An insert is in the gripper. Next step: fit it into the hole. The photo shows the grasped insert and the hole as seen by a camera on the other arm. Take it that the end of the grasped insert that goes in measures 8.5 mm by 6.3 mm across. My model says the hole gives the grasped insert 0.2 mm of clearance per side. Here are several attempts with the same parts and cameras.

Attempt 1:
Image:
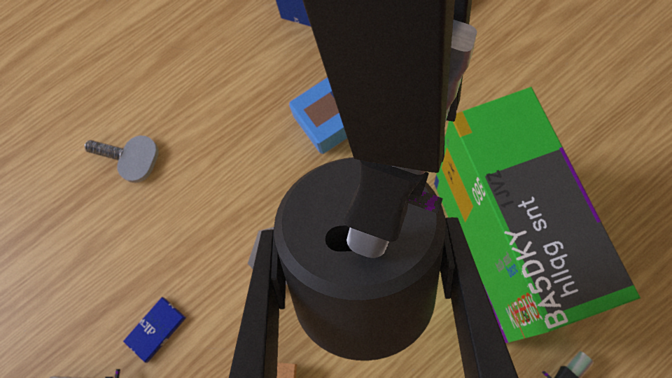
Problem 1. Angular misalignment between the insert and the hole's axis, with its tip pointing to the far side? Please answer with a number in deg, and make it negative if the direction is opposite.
1
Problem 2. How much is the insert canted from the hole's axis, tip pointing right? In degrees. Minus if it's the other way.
-12
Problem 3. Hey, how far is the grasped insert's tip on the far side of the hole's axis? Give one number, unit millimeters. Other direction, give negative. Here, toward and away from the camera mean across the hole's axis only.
-3.6

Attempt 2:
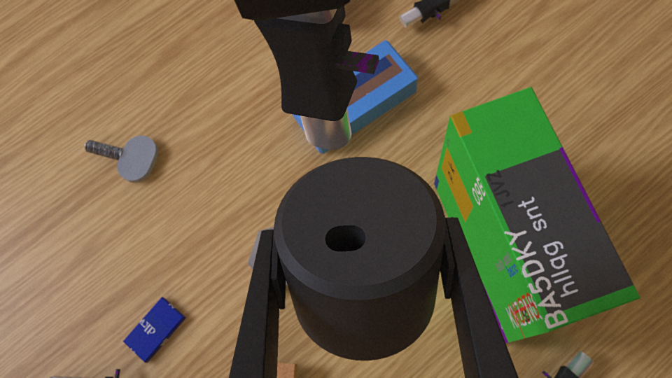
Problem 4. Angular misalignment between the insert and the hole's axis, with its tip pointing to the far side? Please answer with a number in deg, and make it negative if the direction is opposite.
4
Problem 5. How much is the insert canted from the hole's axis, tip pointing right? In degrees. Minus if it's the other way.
4
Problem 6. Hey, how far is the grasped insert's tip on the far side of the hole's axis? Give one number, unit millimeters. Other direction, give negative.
4.3

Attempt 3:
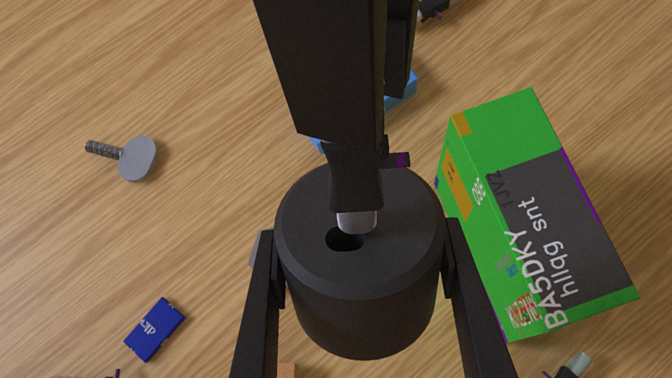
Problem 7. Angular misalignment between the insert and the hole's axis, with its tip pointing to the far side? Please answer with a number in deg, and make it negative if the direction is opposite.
0
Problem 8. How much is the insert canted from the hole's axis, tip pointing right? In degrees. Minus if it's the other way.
-1
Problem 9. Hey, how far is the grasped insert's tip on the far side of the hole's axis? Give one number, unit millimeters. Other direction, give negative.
2.2

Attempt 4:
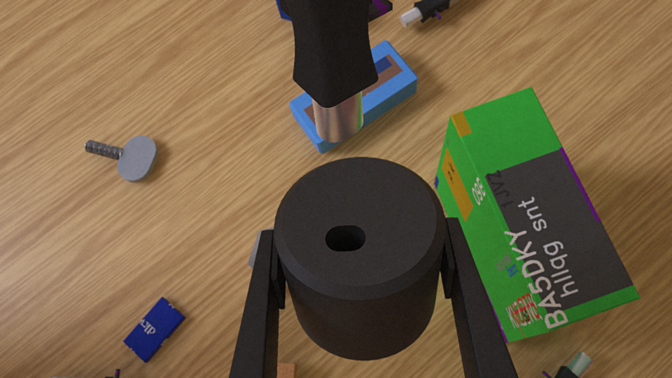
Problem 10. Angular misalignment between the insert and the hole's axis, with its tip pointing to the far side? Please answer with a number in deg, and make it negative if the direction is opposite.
0
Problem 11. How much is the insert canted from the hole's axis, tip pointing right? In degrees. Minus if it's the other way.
0
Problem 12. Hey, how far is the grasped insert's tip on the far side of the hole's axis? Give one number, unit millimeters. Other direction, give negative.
1.4

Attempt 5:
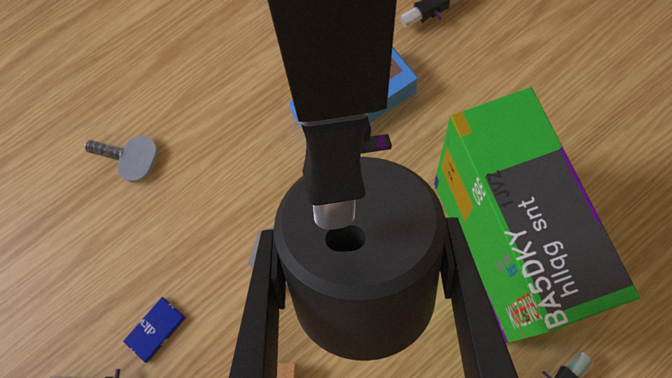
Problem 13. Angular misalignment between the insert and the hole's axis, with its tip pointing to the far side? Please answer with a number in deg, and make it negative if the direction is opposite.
-2
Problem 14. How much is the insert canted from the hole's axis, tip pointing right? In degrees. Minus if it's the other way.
-4
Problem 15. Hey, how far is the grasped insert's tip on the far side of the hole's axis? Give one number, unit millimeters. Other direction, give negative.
0.0

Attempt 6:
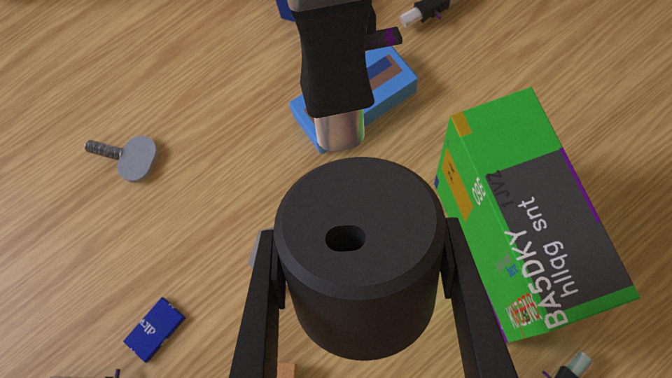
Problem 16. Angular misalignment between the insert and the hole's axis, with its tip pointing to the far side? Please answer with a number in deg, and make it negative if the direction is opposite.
0
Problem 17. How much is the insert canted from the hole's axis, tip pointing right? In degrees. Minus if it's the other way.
0
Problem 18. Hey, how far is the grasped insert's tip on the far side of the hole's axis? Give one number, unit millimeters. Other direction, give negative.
2.0

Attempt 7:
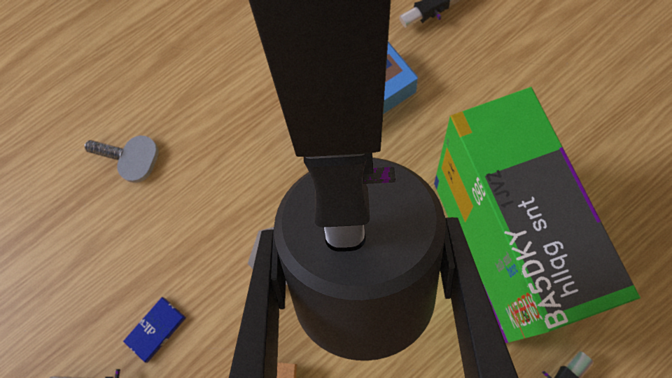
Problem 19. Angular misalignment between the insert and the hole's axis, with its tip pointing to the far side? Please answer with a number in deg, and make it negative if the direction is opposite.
0
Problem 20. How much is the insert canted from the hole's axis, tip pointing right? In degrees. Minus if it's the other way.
0
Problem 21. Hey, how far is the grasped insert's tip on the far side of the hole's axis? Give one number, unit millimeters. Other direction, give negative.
0.0

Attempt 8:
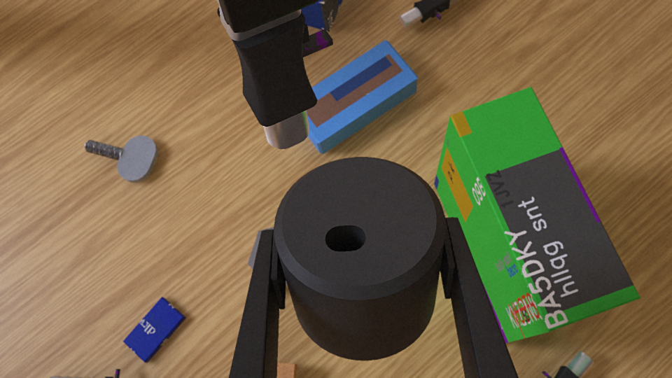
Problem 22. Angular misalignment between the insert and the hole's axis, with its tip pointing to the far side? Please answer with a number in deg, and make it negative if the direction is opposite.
7
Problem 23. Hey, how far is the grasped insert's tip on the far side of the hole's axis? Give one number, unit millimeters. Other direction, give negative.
9.1
